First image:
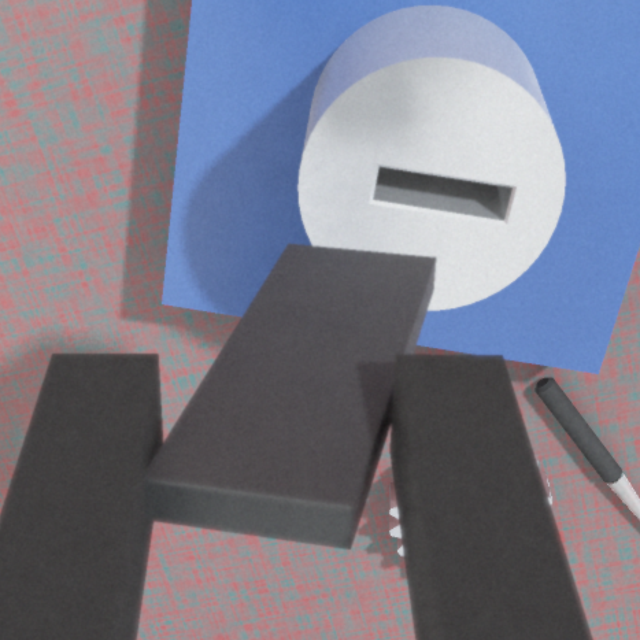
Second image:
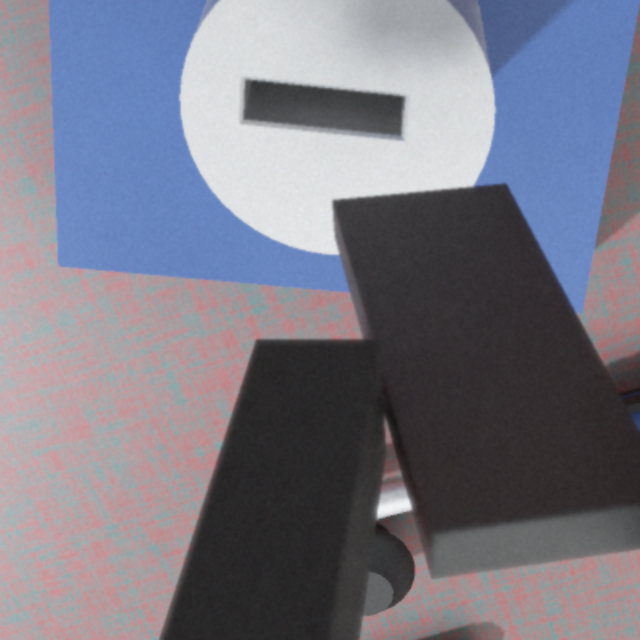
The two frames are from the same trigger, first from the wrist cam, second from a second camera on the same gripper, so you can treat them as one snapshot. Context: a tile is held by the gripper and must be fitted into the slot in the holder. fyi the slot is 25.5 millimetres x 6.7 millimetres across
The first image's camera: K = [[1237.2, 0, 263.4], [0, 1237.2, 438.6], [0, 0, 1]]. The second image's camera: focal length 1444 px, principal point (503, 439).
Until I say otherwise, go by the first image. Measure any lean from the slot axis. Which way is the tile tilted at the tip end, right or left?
Right
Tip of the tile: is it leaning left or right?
Right.
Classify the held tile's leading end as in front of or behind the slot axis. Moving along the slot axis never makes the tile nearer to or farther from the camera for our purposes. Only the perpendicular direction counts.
in front
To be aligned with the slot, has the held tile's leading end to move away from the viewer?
yes
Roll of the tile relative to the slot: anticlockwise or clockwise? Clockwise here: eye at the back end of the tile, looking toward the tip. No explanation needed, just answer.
anticlockwise
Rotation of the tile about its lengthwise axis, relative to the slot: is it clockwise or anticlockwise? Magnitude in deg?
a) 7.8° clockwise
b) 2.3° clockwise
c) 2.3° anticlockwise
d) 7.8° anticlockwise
d
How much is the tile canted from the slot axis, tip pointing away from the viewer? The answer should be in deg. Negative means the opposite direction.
2.2
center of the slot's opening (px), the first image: (442, 195)
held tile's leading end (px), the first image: (360, 266)
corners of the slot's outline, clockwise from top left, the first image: (379, 167), (513, 189), (504, 222), (372, 201)
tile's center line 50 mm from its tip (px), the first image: (293, 409)
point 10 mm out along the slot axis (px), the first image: (444, 214)
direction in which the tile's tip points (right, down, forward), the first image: [0.24, -0.49, 0.84]
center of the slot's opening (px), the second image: (324, 109)
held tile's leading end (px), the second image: (420, 209)
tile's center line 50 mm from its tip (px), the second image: (498, 401)
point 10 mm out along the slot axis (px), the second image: (321, 132)
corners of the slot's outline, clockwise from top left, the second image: (244, 80), (405, 97), (401, 137), (242, 121)
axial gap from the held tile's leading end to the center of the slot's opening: 37.0 mm
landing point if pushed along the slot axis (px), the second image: (416, 114)
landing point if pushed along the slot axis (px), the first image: (364, 186)
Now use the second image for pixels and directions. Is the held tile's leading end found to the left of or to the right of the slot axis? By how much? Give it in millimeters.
right, 14.7 mm
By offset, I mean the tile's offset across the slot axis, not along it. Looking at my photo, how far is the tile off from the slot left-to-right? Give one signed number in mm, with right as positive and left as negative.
+14.7 mm
